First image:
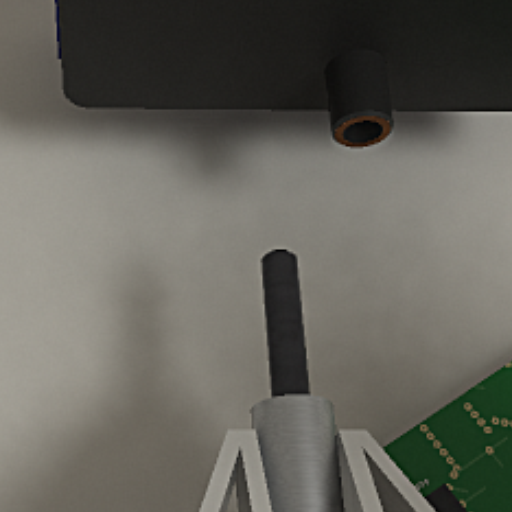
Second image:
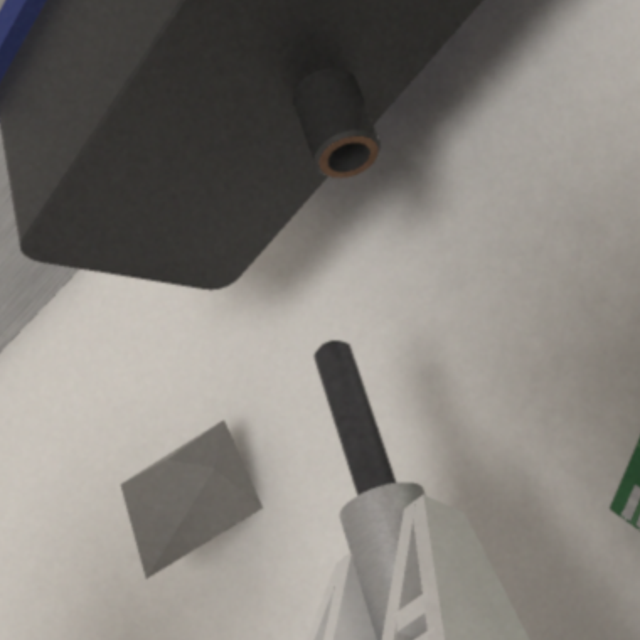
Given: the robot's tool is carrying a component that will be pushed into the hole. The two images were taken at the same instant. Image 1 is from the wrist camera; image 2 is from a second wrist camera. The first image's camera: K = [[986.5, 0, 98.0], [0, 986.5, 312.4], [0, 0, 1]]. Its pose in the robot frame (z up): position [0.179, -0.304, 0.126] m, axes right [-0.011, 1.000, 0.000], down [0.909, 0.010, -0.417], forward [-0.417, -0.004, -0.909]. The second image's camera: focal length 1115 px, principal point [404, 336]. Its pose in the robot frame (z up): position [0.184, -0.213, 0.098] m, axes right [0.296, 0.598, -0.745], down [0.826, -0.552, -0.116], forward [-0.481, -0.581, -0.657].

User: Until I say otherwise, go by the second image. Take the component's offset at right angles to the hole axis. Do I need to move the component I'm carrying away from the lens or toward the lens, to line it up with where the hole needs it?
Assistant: I need to move it toward the lens.

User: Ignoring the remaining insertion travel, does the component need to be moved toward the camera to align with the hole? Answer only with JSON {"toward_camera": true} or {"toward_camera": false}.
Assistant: {"toward_camera": true}

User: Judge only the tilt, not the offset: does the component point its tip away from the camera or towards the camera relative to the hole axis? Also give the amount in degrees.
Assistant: 0°
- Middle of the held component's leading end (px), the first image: [278, 255]
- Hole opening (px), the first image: [362, 132]
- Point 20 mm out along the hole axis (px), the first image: [381, 283]
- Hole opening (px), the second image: [348, 157]
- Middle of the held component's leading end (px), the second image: [330, 347]
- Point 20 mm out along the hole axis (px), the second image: [405, 313]
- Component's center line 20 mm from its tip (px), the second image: [388, 522]
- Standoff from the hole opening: 17 mm
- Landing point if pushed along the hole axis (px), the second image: [290, 222]
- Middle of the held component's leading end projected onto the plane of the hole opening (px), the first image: [269, 130]
